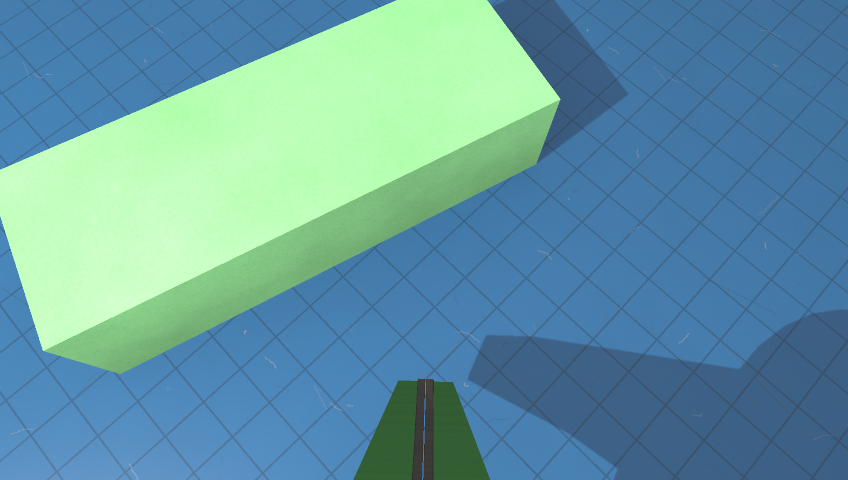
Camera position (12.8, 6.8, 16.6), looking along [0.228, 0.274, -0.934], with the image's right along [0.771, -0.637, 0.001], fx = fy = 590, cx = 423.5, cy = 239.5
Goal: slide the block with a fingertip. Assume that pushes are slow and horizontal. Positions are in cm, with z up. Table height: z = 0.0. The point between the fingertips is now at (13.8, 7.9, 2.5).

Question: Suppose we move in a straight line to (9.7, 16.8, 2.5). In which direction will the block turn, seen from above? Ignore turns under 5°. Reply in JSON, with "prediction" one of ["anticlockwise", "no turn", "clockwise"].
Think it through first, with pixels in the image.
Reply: The push goes from (425, 397) to (84, 225).
In the image, it goes mostly left.
The center of mass is at (295, 169). Projected to the push's height, it's at (290, 157).
The push's line passes below the center of mass.
Pushing left, below the center of mass, turns it clockwise.
Answer: {"prediction": "clockwise"}
